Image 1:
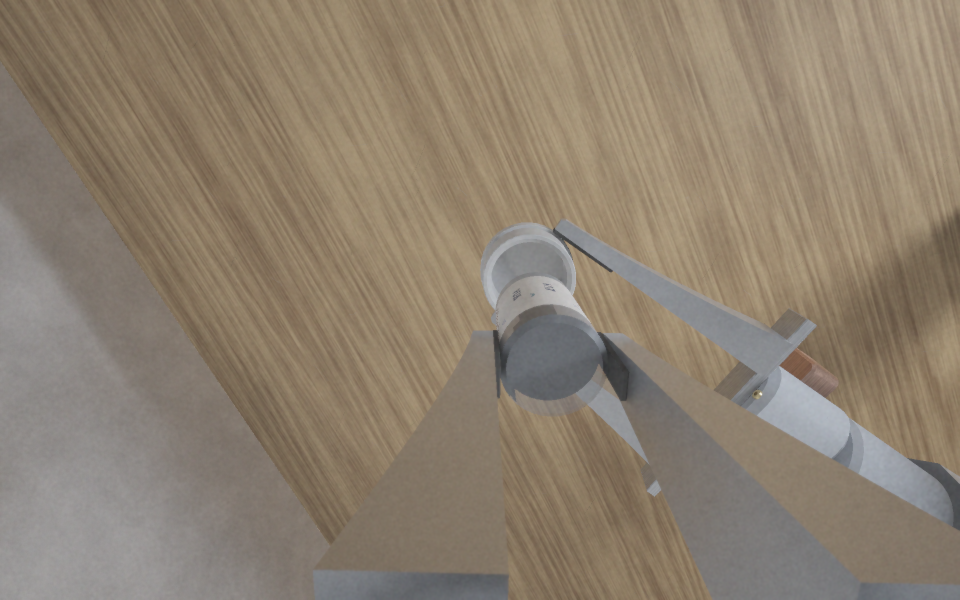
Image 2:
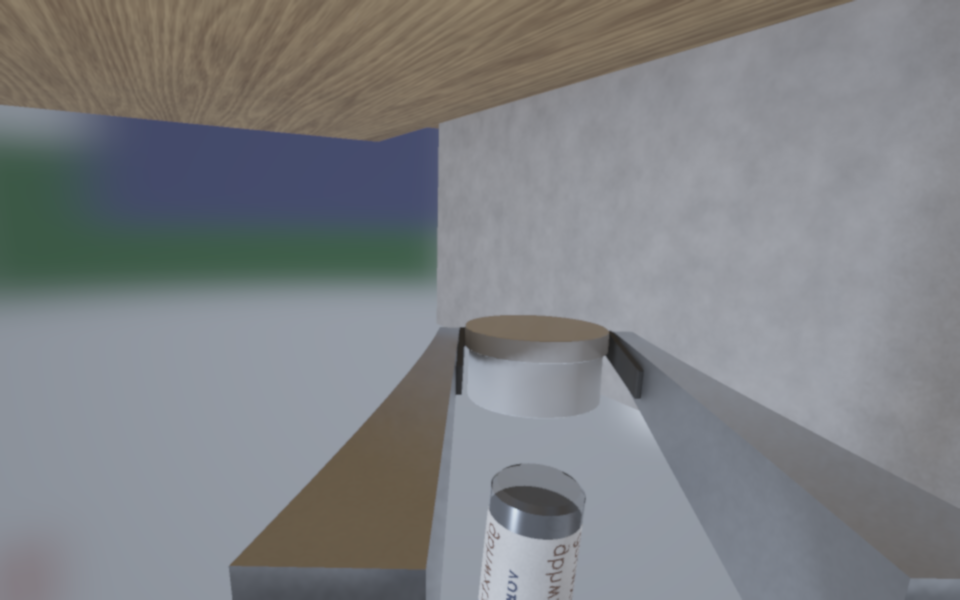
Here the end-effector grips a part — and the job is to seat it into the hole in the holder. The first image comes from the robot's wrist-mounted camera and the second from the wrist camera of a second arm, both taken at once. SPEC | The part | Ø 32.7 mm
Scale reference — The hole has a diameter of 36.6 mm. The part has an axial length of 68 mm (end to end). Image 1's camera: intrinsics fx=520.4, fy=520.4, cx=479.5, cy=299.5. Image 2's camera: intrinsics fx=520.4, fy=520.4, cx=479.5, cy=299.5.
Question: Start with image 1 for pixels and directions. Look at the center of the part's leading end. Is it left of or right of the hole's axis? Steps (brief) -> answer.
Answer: Leading end at [534, 309], hole at [529, 280]
Gap along the axis ≈ 30.4 mm
Pushed straight in, it lands at [529, 288]
Its miss has a component of 2.0 px left
Scale that way ≈ 2.11 px/mm
Offset = 2.0 / 2.11 = 0.9 mm
Answer: left

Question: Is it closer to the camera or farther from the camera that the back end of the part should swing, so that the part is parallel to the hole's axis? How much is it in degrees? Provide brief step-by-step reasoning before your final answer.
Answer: If it were straight, the part would be seen about 20° from end-on
It's seen about 16° from end-on
Its back end leans 20 - 16 = 4° closer to the camera, so its leading end points farther from the camera
Answer: 4° farther

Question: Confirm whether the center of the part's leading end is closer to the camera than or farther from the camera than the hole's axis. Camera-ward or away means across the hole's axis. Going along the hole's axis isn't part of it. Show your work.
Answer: Image 1: leading end at [534, 309], hole at [529, 280]
Image 2: leading end at [538, 483], hole at [532, 395]
Let g be the gap along the axis, d the offset away from image 1's camera, and s the offset to the right in image 1
s ≈ -1.0 mm
In image 1 it looks 12.2 mm out along the axis: 0.29 g + 0.96 d + 0.01 s = 12.2
In image 2 it looks 29.5 mm out along the axis: 0.95 g + 0.2 d + 0.23 s = 29.5
Solving: g = 30.6 mm, d = 3.5 mm
Answer: farther
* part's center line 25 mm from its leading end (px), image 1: [540, 326]
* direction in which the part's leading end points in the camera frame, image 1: [0.01, -0.24, 0.97]
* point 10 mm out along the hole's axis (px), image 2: [531, 423]
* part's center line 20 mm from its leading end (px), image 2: [532, 536]
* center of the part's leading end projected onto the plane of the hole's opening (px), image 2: [542, 397]

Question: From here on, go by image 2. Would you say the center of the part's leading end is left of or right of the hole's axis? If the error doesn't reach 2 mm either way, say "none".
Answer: right

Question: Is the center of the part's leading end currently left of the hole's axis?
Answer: no
